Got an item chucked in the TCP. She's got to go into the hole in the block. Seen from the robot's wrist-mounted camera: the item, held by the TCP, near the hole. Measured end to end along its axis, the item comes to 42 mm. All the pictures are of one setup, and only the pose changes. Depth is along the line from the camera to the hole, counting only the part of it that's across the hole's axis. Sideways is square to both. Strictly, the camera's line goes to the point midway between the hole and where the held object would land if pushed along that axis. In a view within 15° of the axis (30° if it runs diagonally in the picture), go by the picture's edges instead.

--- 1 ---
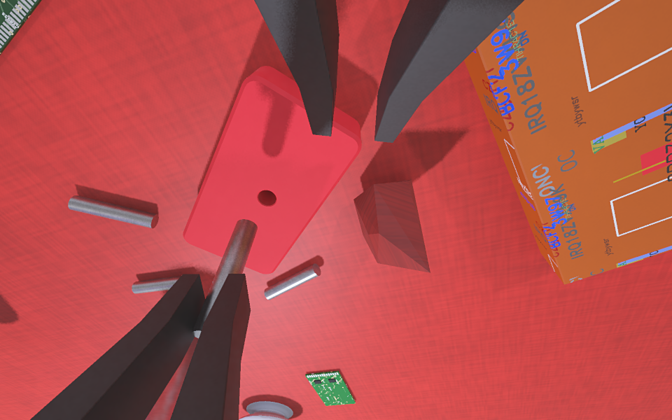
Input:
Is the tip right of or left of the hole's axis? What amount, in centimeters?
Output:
left, 0.31 cm
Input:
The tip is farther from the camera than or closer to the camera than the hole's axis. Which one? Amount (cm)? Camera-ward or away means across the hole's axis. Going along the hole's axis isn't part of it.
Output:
closer, 0.15 cm
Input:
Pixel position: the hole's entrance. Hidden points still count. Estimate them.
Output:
x=267, y=198
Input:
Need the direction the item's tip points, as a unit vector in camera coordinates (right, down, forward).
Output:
[0.09, -0.74, 0.67]

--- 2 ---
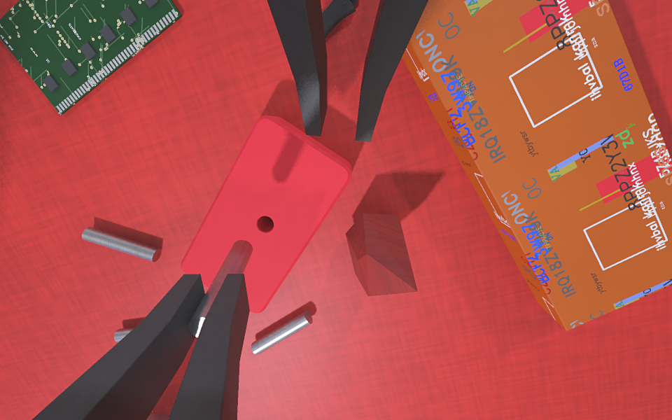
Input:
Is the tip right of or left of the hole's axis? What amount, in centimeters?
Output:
left, 0.10 cm
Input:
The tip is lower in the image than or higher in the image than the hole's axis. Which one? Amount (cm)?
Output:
lower, 0.13 cm
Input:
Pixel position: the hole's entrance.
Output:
x=265, y=224
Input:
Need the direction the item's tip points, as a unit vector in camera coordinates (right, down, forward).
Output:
[-0.02, -0.42, 0.91]

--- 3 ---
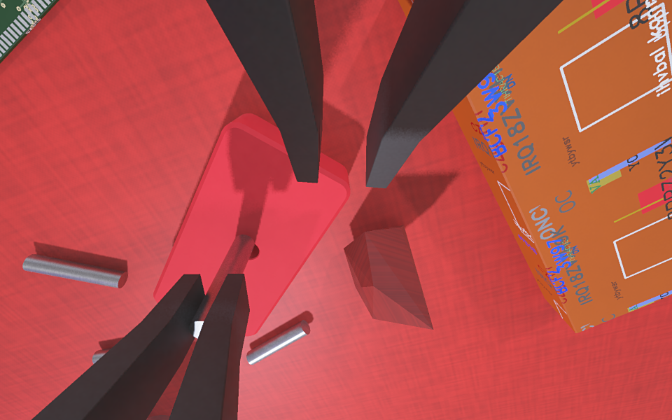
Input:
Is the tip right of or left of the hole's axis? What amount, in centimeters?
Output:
left, 0.29 cm
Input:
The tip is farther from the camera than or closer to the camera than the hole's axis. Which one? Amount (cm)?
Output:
closer, 0.38 cm
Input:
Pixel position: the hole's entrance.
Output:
x=248, y=250
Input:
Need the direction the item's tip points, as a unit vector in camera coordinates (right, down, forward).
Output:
[0.01, -0.50, 0.86]

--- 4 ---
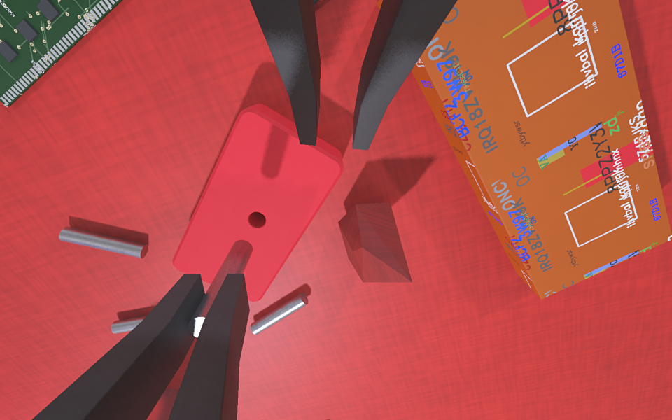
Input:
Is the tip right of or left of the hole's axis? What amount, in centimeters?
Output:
0.00 cm
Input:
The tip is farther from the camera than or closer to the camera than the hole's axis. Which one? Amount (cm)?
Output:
0.00 cm
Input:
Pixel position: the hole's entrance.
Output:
x=257, y=219
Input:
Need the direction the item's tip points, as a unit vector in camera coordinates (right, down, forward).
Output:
[-0.02, -0.42, 0.91]

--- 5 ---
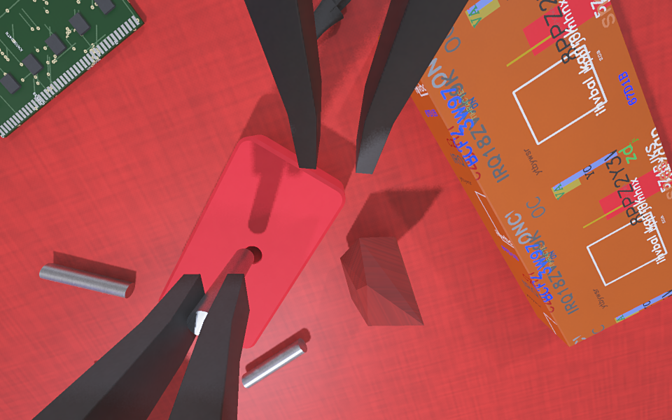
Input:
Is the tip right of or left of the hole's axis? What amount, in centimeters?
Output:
left, 0.03 cm
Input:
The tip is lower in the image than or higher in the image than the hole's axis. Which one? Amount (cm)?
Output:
higher, 0.39 cm
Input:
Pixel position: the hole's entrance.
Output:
x=252, y=254
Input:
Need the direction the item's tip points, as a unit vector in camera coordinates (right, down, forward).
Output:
[-0.01, -0.29, 0.96]

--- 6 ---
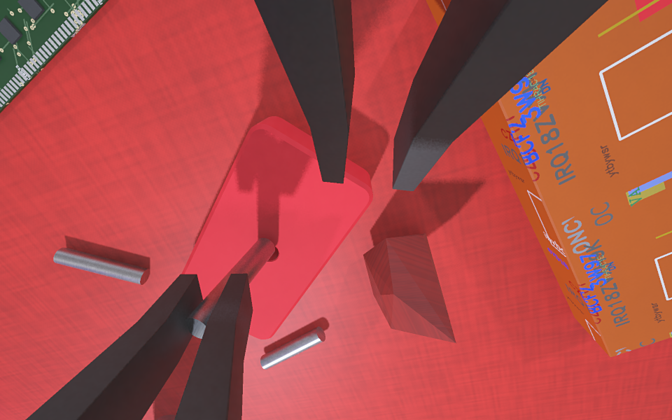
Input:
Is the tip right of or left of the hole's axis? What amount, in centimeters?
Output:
left, 0.20 cm
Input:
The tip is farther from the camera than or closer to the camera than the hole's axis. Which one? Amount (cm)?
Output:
closer, 0.37 cm
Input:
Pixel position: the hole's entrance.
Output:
x=268, y=252
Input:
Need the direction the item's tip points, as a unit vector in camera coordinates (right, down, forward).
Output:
[0.27, -0.45, 0.85]

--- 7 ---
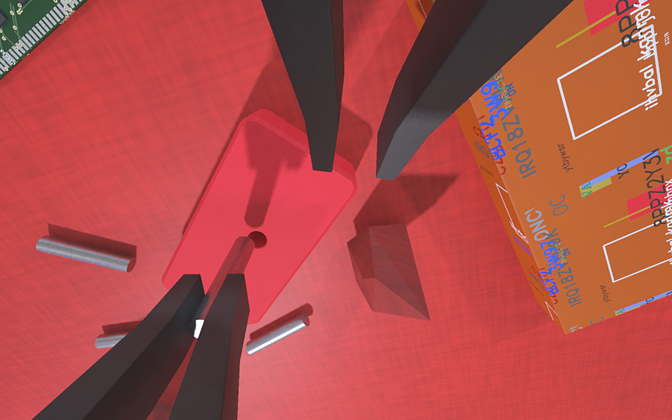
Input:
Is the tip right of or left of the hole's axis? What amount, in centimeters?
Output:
left, 0.38 cm
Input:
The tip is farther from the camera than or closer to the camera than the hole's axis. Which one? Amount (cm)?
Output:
closer, 0.11 cm
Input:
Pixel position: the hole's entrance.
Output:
x=257, y=239
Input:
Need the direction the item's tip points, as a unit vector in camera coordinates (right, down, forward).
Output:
[0.01, -0.48, 0.88]

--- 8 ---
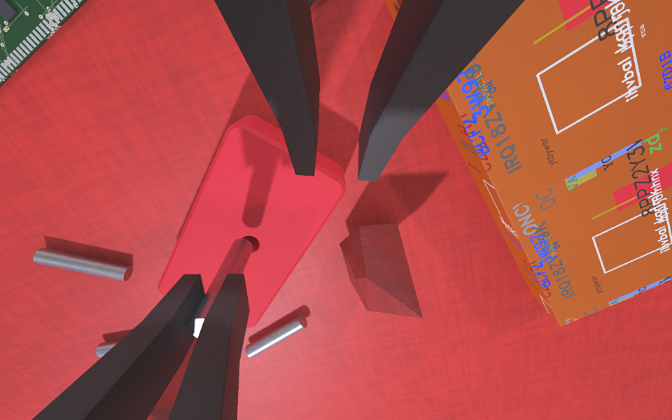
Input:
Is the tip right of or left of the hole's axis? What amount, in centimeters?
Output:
left, 0.22 cm
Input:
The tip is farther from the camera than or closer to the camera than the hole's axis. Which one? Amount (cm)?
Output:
closer, 0.36 cm
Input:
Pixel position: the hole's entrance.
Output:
x=249, y=244
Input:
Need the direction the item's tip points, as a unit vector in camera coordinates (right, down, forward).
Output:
[-0.02, -0.44, 0.90]
